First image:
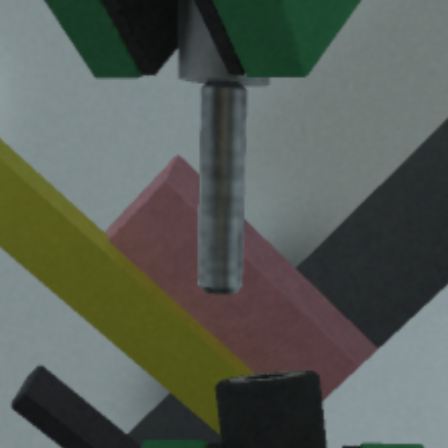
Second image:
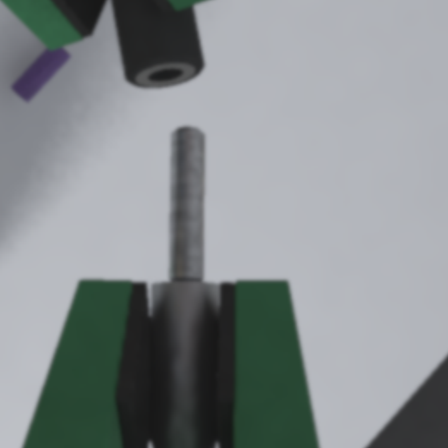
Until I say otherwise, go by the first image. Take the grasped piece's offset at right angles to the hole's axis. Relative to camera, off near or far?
Near
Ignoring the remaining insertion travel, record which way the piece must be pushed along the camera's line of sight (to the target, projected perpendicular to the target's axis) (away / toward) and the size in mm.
Away, 1.9 mm
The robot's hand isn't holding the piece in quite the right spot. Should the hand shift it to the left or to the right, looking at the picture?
It should shift it to the right.
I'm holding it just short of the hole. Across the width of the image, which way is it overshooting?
To the left.
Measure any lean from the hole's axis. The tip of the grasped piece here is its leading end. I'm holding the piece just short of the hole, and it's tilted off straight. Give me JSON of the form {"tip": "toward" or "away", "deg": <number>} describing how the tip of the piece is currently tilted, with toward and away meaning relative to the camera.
{"tip": "away", "deg": 8}
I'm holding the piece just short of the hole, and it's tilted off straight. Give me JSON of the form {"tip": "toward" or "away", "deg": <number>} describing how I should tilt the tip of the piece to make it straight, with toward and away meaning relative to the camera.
{"tip": "toward", "deg": 8}
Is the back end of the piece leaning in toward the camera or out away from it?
toward
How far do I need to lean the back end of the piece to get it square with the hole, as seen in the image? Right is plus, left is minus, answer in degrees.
-8°
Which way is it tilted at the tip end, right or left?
left
